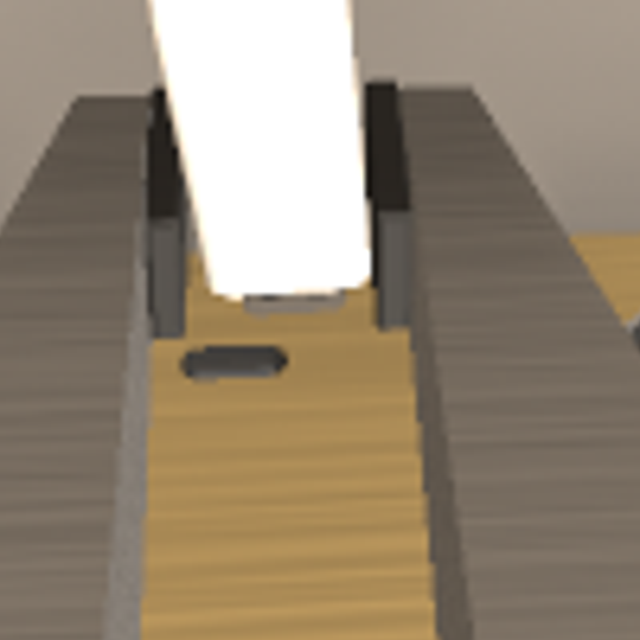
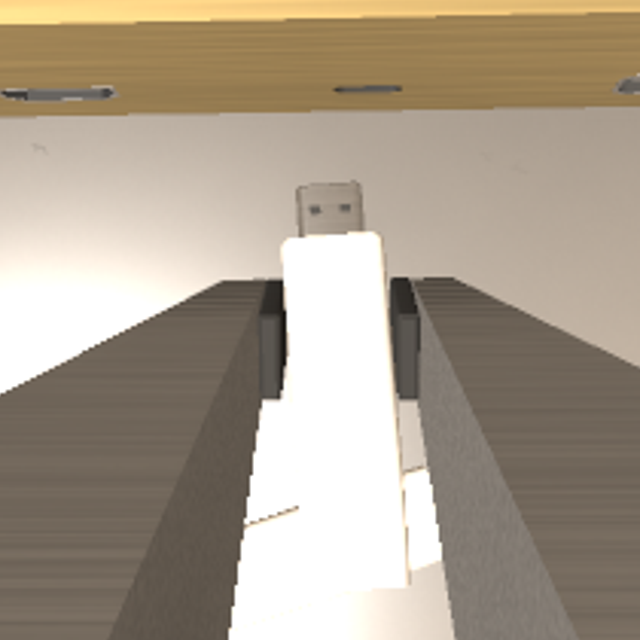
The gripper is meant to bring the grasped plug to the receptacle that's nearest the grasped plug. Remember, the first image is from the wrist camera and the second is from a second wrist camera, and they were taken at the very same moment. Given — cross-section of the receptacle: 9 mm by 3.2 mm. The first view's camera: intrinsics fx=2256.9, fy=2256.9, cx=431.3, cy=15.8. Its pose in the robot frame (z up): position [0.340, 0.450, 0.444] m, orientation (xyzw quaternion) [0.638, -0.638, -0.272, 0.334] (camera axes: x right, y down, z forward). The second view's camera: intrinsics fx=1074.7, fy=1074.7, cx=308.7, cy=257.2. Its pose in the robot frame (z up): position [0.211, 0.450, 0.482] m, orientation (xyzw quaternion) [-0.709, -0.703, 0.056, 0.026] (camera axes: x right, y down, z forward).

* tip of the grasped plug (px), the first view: (295, 300)
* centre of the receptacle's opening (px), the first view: (233, 362)
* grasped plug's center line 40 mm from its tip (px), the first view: (250, 9)
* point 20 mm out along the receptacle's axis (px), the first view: (226, 228)
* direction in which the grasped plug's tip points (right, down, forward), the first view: [0.02, 0.57, 0.82]
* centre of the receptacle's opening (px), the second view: (367, 89)
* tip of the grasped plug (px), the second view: (328, 185)
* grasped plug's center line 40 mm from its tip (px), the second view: (352, 510)
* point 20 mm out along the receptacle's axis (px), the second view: (369, 242)
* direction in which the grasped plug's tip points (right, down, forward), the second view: [-0.07, -0.98, 0.19]
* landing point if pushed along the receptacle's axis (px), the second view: (327, 84)
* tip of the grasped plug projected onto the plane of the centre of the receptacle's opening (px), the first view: (296, 384)
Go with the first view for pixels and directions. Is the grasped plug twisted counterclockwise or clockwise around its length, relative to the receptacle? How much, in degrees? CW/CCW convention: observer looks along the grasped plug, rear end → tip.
clockwise, 1°
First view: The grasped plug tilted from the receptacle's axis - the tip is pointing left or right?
right
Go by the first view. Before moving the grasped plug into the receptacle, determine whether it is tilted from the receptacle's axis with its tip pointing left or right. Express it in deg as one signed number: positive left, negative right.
-4
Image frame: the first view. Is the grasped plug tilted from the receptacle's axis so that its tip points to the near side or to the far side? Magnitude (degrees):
far side, 4°
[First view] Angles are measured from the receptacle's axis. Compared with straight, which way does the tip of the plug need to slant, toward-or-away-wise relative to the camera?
Toward the camera
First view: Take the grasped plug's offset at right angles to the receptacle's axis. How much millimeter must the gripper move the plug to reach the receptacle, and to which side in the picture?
5 mm to the left
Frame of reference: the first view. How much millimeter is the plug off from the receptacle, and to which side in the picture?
5 mm to the right
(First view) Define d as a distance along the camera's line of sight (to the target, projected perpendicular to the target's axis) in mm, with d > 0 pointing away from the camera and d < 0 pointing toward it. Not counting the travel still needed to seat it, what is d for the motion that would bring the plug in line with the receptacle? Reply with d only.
2
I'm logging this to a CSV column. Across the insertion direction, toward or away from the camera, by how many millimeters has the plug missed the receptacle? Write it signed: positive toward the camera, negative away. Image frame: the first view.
2
